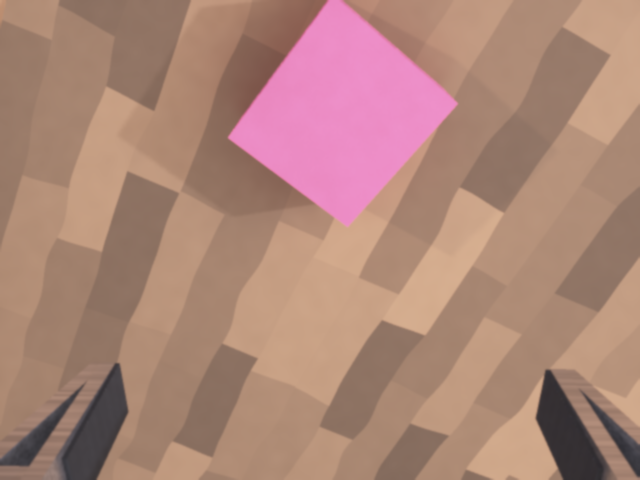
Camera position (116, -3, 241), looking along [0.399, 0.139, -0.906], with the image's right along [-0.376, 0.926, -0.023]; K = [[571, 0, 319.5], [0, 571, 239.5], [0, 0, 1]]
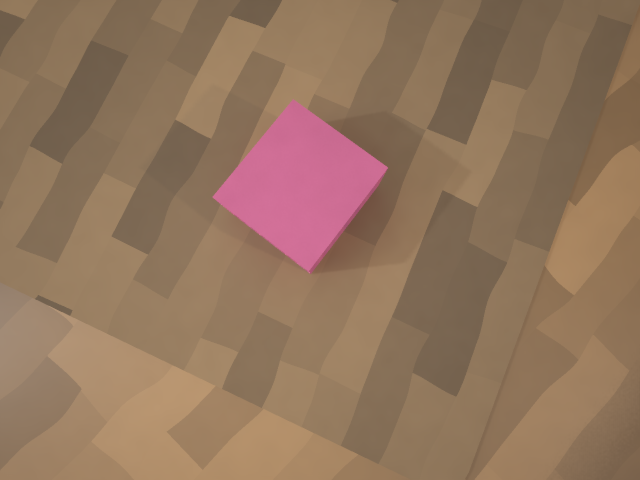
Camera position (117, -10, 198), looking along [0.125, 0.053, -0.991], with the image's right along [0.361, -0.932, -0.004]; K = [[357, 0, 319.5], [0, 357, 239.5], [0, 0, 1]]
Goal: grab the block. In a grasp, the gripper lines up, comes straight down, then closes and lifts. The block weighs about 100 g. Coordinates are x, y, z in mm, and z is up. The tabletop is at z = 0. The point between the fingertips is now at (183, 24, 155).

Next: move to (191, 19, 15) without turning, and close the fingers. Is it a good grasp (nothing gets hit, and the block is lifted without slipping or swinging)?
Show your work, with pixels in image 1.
Open fingertips: (220, 179) and (409, 181)
Their height above the table: 15 mm
Way in: clear.
The fingers overlap it by 16 mm from their tips.
They meet a corner or a slope.
That's too steep for friction to hold.
Answer: No.

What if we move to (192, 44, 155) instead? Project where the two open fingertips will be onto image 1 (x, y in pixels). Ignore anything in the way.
(208, 450) and (602, 457)

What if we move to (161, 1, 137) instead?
(67, 211) and (464, 214)

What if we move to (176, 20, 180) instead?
(55, 457) and (600, 467)

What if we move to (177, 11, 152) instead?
(69, 333) and (489, 338)

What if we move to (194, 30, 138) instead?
(162, 379) and (511, 384)

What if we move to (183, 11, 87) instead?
(157, 223) and (424, 225)

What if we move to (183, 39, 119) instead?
(231, 312) and (545, 316)
